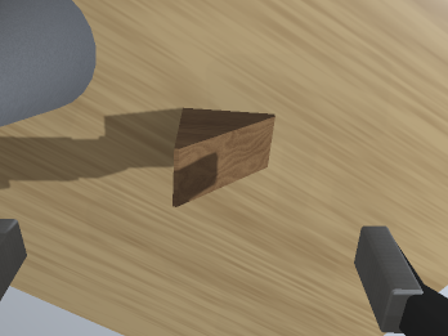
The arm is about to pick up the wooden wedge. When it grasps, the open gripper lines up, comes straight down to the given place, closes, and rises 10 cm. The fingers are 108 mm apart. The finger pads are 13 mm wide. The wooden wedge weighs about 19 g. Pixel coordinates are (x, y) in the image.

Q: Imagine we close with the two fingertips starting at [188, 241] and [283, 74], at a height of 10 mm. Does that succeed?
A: Yes
